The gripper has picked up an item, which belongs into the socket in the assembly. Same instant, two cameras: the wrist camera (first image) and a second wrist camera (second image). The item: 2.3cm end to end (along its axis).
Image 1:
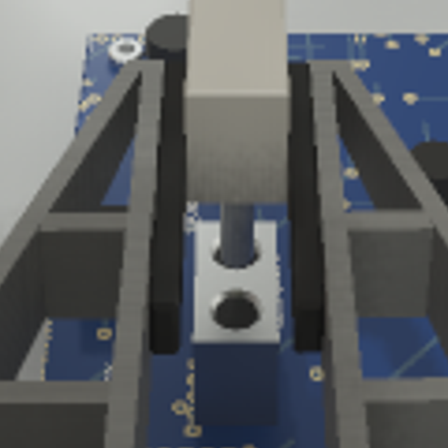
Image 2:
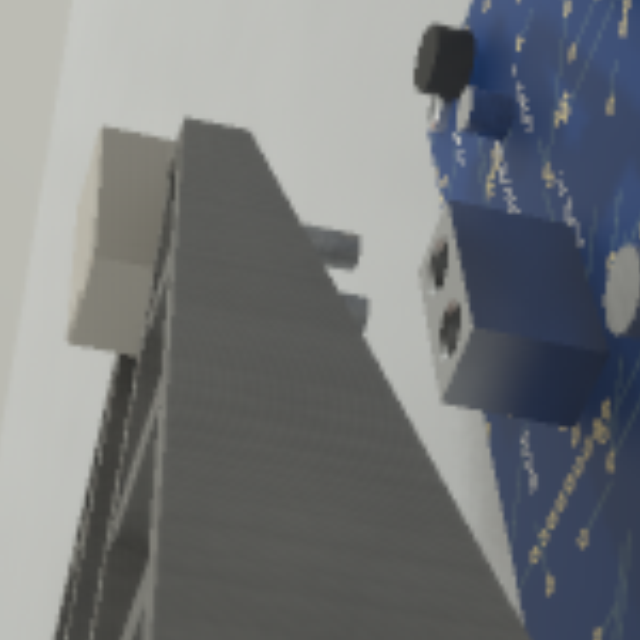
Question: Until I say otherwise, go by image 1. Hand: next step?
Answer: It's lined up and straight, so slide it straight in.
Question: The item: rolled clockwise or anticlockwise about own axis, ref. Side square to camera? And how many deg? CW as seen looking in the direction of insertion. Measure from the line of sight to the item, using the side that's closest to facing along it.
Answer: 0.0 degrees
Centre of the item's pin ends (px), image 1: (236, 226)
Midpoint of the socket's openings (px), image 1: (236, 279)
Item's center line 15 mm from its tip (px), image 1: (237, 105)
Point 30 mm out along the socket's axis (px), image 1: (237, 37)
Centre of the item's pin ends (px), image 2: (359, 284)
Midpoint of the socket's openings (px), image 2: (443, 297)
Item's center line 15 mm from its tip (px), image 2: (184, 250)
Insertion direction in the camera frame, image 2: [0.97, 0.22, 0.14]
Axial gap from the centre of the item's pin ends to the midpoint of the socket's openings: 7 mm
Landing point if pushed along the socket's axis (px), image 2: (444, 301)
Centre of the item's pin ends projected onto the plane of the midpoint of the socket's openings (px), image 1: (236, 282)
